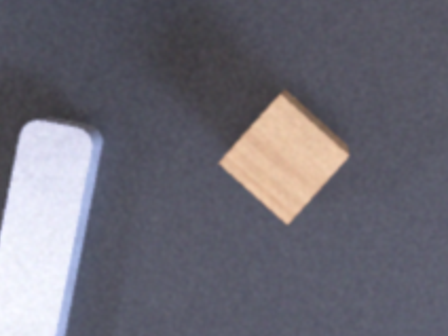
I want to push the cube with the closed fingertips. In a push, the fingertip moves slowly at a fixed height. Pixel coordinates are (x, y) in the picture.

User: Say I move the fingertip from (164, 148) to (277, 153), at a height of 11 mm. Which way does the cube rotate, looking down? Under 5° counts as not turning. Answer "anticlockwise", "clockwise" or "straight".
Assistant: anticlockwise
